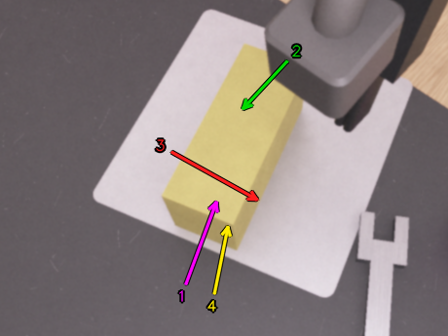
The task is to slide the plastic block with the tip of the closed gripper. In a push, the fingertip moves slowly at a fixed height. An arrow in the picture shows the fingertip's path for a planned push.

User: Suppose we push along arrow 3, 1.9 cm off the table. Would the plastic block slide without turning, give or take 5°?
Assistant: No.
